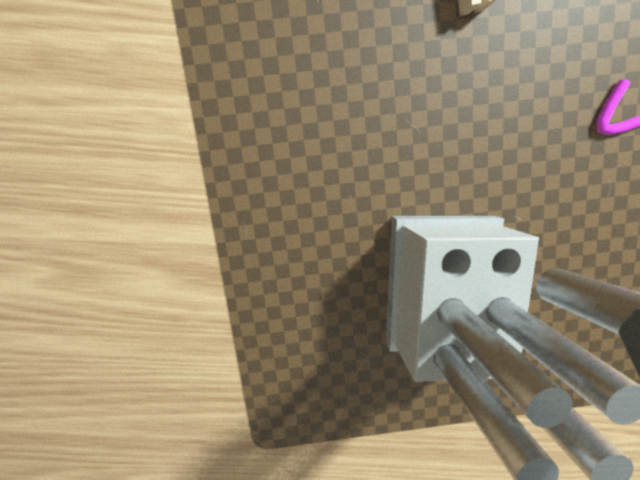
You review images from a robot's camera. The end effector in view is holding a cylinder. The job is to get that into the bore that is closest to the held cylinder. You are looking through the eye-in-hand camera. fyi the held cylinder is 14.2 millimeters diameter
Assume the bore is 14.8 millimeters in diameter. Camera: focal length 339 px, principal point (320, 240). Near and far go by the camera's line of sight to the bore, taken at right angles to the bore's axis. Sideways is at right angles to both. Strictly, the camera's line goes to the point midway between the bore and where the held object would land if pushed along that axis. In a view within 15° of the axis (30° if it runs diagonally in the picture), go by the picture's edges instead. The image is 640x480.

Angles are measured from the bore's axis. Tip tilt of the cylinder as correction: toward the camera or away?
As correction, the tip should be tilted 7° toward the camera.

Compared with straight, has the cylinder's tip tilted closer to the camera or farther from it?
Farther from the camera.

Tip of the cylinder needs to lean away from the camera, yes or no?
No

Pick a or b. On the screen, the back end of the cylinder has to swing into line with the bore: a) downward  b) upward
a

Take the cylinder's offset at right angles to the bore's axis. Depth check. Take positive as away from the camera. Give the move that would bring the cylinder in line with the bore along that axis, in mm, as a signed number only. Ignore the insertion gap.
-1.4

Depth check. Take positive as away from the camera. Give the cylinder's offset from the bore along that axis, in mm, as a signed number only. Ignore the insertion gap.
+1.4
